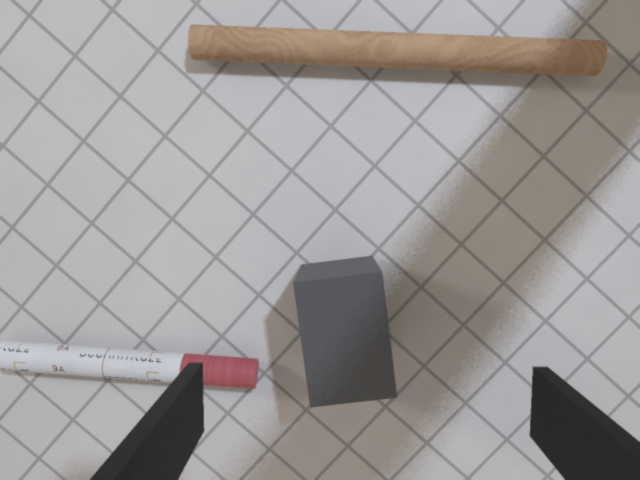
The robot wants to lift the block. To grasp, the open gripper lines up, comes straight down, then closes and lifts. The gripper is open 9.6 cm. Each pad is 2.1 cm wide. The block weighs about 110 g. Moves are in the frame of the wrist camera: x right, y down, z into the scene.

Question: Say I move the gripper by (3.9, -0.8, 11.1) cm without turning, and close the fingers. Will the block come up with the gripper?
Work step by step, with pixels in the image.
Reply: Open fingertips: (327, 314) and (513, 315)
Their height above the table: 1.5 cm
Way in: a finger hits the block at (318, 313).
Answer: No.
